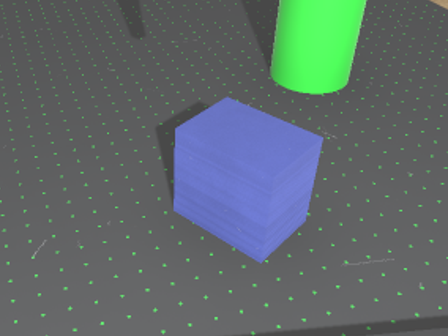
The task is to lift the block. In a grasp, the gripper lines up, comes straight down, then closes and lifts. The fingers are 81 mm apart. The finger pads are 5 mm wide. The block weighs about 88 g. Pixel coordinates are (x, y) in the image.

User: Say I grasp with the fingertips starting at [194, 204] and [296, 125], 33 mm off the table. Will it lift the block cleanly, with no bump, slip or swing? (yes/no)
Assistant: yes
